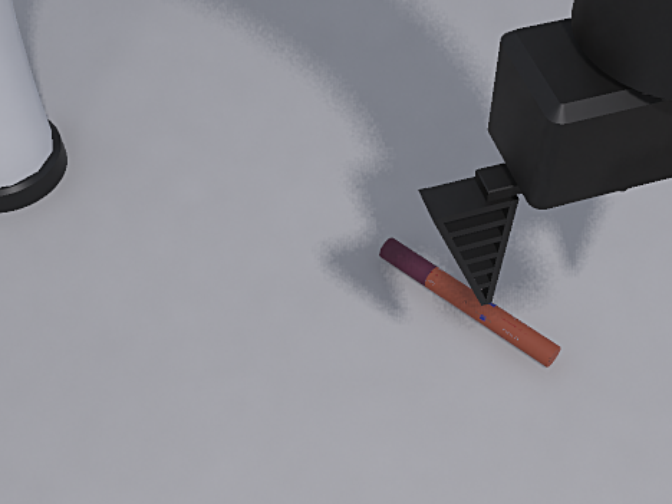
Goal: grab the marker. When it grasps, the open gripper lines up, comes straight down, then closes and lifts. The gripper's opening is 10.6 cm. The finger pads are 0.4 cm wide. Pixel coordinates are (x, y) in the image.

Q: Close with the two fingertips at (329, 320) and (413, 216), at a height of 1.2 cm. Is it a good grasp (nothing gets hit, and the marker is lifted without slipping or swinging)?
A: No
